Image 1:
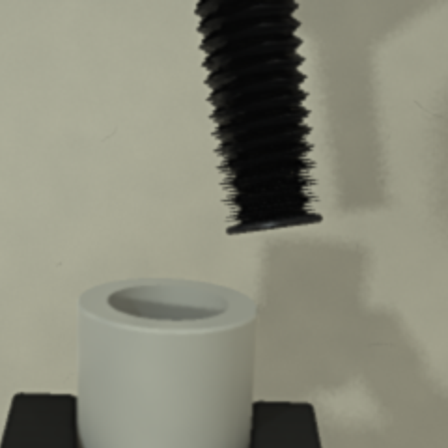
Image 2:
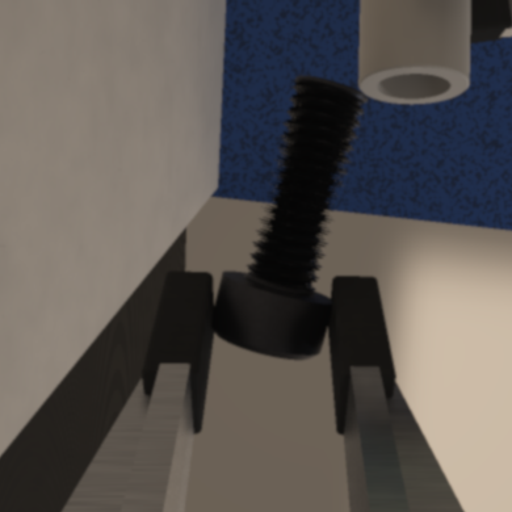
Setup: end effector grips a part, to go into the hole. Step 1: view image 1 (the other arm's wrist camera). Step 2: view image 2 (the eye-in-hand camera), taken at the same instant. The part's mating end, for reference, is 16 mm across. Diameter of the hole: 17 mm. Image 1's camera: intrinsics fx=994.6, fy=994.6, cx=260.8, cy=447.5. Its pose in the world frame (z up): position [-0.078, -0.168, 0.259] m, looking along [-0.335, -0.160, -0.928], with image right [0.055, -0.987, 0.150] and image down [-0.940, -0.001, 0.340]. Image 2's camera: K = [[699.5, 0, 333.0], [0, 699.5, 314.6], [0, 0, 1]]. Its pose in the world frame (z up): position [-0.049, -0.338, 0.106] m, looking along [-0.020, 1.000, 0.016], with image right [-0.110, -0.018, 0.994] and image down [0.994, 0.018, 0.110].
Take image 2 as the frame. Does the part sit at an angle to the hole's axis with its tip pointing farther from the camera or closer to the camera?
closer

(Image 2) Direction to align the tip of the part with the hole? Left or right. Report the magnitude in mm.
right, 17.7 mm

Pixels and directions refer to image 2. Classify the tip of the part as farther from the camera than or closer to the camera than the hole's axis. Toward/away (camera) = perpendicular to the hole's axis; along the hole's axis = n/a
closer

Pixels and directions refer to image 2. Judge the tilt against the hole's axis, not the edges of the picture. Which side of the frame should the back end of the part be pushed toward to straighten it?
Right

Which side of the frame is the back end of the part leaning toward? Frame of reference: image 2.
Left
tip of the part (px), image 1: (274, 228)
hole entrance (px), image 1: (168, 301)
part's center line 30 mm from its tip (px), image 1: (248, 27)
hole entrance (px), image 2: (413, 87)
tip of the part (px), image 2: (332, 86)
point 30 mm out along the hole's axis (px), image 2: (411, 216)
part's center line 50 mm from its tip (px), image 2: (270, 318)
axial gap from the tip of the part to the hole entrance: 6.6 mm
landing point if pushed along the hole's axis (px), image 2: (332, 55)
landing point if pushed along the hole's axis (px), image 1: (271, 270)
